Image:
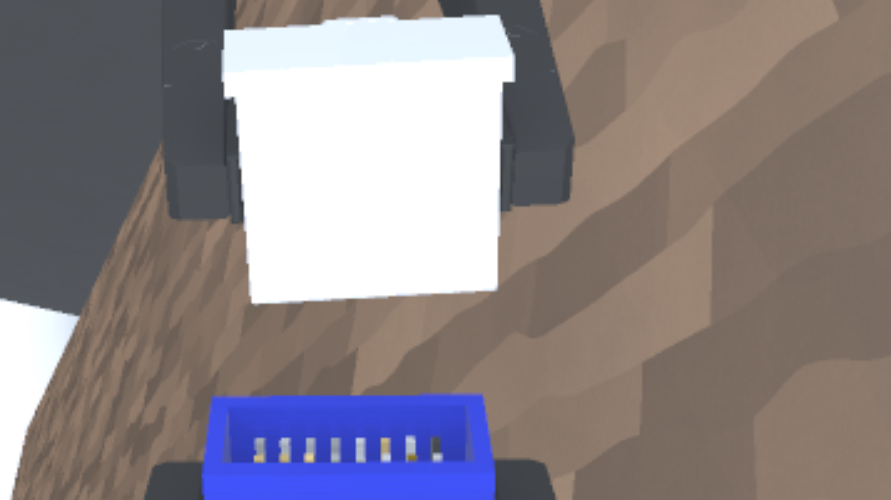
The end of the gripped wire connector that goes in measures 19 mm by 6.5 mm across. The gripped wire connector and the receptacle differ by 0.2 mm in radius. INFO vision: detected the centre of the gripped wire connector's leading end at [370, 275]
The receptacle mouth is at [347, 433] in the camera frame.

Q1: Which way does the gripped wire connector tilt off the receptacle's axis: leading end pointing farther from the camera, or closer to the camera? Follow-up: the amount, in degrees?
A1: farther, 3°
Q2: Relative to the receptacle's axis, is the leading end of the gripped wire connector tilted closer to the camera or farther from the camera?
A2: farther
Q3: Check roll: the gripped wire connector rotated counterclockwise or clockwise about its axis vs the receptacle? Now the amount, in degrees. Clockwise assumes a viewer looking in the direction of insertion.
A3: counterclockwise, 3°
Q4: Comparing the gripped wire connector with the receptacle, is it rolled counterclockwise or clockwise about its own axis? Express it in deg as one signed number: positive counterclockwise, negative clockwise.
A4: 3
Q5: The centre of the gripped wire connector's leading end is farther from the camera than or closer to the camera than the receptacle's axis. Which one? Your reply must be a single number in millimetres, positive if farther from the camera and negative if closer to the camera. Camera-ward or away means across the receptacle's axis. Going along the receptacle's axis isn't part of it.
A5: 6.4
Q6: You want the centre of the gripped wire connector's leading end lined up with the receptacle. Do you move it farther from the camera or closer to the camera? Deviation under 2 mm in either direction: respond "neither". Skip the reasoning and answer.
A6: closer
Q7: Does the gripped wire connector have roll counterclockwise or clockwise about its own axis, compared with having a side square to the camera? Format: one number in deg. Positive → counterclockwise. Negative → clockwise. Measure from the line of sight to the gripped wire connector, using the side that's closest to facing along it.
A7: 4
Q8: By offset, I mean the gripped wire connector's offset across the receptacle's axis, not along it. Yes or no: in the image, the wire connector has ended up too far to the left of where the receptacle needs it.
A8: No
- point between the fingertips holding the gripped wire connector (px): [370, 185]
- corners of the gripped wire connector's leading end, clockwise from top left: [251, 258], [484, 245], [496, 292], [251, 306]
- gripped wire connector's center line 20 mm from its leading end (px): [364, 49]
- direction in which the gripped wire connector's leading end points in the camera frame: [0.05, 0.88, 0.48]
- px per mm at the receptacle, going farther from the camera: 8.2
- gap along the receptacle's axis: 10.6 mm
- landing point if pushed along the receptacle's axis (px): [371, 383]
